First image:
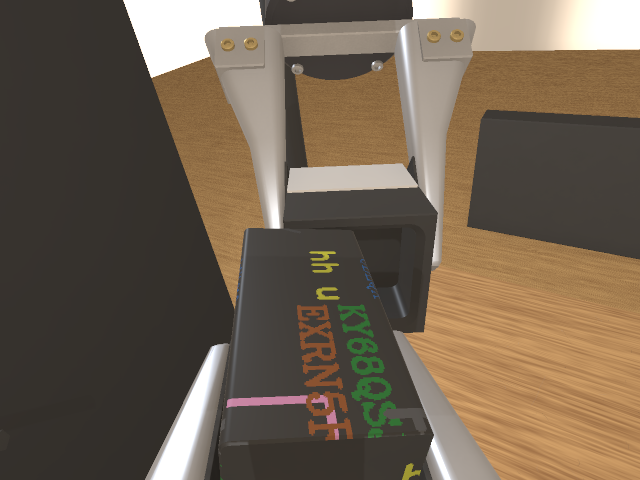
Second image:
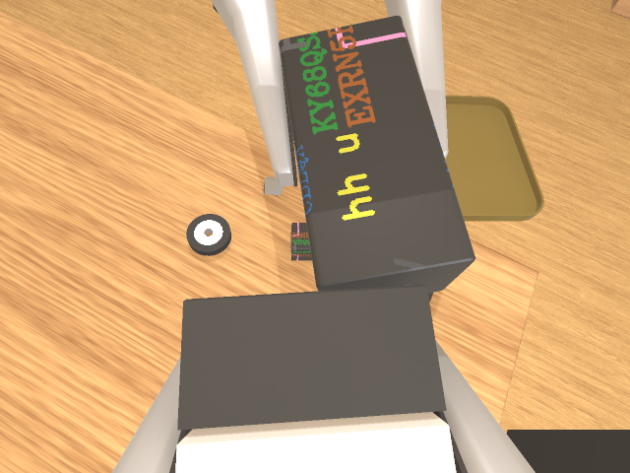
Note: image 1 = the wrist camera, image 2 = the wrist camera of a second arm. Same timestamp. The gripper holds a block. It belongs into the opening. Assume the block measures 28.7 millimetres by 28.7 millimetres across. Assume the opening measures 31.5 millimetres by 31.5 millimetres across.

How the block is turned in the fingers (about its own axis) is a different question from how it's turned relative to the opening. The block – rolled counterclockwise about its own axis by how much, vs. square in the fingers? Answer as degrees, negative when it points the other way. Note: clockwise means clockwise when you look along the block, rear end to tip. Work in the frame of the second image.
-7
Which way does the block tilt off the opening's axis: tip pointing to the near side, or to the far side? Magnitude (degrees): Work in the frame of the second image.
near side, 1 degree
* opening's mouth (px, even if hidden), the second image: (307, 307)
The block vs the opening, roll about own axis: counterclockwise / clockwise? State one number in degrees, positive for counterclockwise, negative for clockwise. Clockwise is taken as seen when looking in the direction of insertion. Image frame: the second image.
-7
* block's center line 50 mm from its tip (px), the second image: (347, 97)
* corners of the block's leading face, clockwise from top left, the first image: (243, 227), (354, 229), (342, 313), (245, 315)
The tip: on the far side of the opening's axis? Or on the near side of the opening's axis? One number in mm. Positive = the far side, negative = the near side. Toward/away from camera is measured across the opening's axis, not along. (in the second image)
-2.9
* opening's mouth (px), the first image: (359, 281)
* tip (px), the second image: (389, 289)
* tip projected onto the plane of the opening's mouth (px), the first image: (297, 270)
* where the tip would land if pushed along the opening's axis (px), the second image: (391, 299)
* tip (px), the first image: (297, 274)
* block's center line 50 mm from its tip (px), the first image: (316, 446)
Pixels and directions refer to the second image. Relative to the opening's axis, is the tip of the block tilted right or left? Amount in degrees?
right, 5 degrees
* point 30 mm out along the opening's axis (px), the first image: (375, 358)
